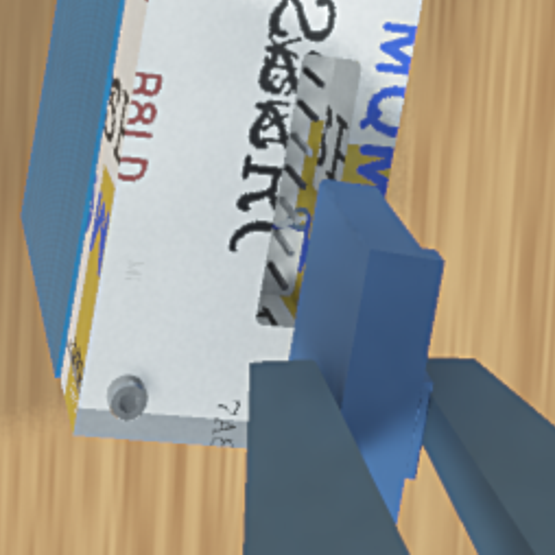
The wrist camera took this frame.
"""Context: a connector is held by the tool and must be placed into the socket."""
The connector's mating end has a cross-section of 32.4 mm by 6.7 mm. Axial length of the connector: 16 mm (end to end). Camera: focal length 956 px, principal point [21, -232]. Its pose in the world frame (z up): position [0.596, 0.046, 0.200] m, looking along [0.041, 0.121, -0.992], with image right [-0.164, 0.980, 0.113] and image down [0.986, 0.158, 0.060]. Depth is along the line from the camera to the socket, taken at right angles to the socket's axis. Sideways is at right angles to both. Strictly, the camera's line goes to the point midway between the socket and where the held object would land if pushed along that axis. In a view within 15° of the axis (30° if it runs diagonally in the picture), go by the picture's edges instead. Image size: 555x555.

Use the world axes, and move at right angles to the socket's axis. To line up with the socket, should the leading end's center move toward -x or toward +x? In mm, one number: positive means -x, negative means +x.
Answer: +11

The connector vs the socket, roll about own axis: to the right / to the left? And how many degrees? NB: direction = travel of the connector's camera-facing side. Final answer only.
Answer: 0 deg

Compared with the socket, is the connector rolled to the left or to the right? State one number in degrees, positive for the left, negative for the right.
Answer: 0

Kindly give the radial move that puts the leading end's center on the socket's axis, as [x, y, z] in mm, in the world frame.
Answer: [-11.3, -1.0, 0.0]

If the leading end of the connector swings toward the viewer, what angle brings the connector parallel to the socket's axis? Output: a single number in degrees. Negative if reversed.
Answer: +5

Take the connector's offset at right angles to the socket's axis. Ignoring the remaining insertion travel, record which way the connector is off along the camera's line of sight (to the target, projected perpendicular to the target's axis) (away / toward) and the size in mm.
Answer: Away, 9 mm

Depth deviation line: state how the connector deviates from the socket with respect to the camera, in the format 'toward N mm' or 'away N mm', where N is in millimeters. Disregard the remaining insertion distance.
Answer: away 9 mm

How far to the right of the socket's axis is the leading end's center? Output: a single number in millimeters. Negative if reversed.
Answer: -7

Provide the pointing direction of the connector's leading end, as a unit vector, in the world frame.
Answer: [0.00, 0.12, -0.99]

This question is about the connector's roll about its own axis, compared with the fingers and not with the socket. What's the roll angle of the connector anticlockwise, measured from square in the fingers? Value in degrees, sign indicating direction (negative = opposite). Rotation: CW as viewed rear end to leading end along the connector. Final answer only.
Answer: -11

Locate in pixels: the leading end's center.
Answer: [324, 321]

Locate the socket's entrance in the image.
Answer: [308, 193]

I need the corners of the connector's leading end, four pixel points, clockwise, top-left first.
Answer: [319, 176], [378, 186], [328, 463], [270, 454]

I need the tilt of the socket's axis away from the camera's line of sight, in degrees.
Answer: 35

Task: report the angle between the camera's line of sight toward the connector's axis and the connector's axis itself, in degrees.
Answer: 35

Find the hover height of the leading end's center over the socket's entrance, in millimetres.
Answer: 7

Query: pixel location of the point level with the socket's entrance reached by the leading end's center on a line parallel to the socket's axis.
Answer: [300, 285]
